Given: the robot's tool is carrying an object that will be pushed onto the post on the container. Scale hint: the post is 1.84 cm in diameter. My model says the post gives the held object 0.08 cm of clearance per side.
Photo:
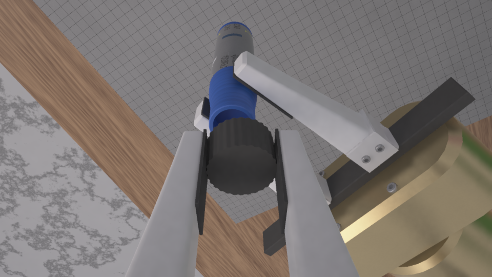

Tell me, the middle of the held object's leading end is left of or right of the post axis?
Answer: right
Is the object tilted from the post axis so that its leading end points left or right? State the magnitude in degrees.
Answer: left, 2 deg
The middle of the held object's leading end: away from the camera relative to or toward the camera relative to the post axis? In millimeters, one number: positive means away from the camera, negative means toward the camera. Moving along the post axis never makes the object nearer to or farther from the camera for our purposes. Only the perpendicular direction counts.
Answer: 0
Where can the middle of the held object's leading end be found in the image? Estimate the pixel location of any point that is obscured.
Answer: (240, 143)
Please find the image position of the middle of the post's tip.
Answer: (232, 125)
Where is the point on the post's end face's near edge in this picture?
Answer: (232, 105)
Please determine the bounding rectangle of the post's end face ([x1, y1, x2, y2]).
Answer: [208, 105, 255, 145]
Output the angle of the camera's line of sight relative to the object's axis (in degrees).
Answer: 41 deg
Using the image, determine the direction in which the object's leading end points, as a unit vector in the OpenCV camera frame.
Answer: [-0.05, -0.65, 0.76]
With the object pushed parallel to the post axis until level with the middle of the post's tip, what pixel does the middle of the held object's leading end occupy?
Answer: (240, 125)
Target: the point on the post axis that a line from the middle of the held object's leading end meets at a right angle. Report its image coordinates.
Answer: (231, 143)
